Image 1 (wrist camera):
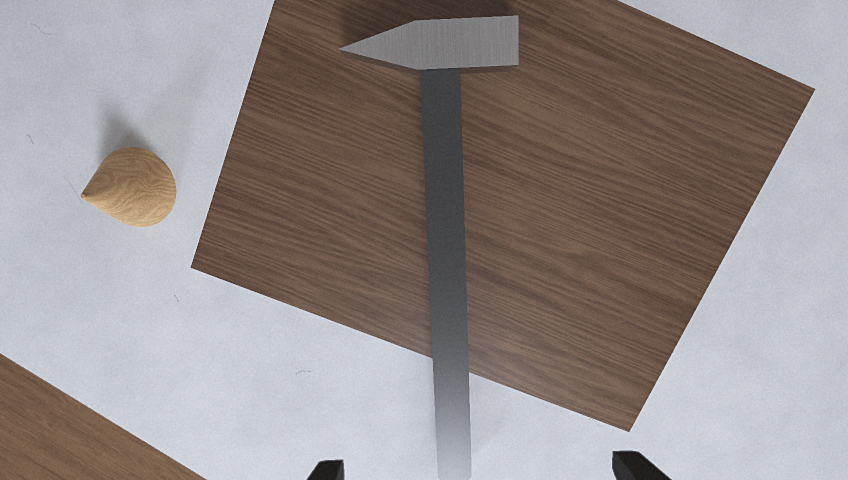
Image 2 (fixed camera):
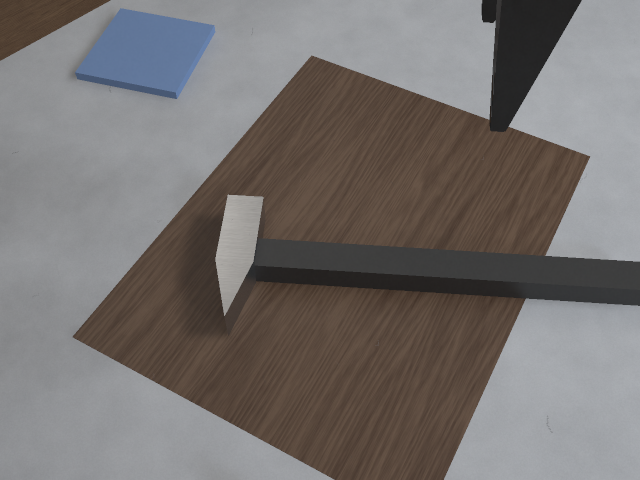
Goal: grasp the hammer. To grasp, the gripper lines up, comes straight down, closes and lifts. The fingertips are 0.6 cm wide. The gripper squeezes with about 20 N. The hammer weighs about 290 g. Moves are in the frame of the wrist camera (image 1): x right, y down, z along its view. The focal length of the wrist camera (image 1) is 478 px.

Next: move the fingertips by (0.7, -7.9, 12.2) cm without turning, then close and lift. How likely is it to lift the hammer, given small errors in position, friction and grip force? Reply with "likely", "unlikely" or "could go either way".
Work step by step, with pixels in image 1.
Open fingertips: (400, 190) and (529, 185)
Their height above the table: 2.3 cm
Way in: clear.
Between the pads: nothing. They close 0.6 cm short of it.
Answer: unlikely

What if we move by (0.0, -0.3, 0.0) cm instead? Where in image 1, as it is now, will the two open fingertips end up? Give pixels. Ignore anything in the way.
(344, 456) and (612, 447)

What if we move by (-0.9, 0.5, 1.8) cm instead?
(322, 453) and (553, 446)

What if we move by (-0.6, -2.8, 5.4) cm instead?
(351, 315) and (533, 309)

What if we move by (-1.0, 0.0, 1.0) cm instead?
(312, 448) and (558, 440)
